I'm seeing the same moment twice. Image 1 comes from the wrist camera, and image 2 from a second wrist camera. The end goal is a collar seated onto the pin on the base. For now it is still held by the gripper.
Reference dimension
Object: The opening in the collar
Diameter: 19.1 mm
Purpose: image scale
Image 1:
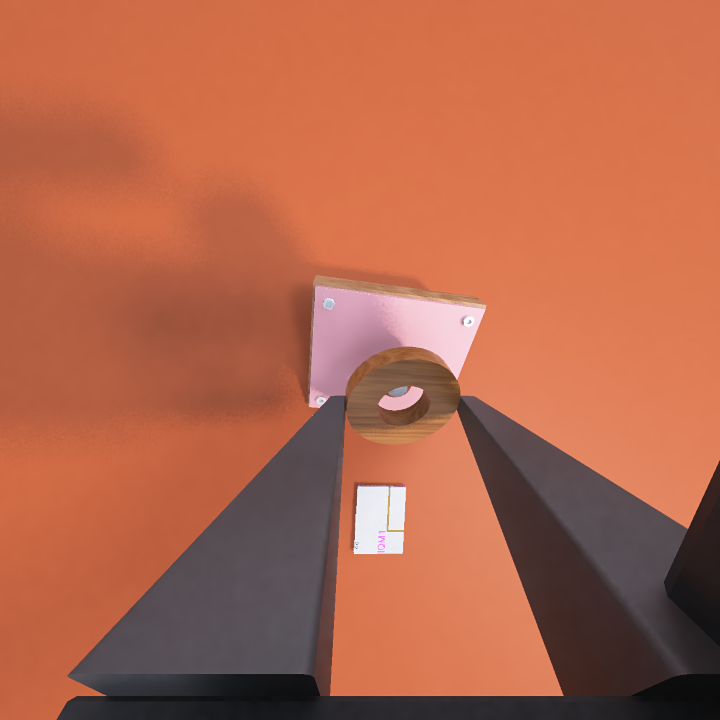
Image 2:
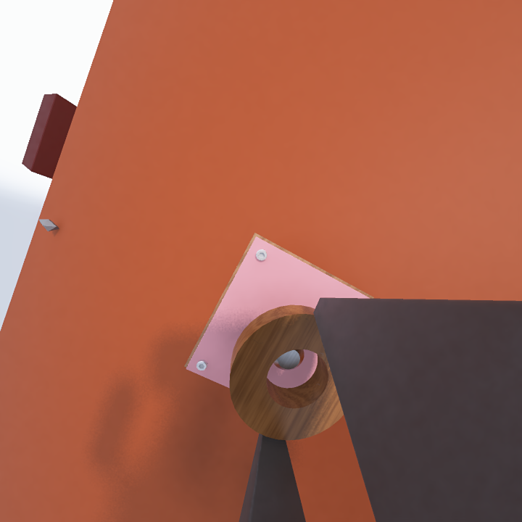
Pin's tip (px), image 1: [397, 388]
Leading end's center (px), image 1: [398, 392]
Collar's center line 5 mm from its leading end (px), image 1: [401, 401]
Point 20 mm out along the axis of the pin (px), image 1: [406, 426]
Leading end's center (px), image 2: [290, 362]
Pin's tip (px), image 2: [288, 359]
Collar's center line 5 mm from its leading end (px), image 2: [295, 372]
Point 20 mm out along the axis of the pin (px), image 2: [303, 413]
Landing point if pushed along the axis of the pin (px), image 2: [289, 358]
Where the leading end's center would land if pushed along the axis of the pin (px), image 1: [397, 388]
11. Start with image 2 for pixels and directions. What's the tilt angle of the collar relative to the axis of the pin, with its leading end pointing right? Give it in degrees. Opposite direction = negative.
-5.0
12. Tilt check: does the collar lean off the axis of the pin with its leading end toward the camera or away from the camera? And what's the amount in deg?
Away, 1.5°
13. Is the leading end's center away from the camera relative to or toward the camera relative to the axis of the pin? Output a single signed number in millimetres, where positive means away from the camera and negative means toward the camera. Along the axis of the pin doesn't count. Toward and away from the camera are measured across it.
-0.2
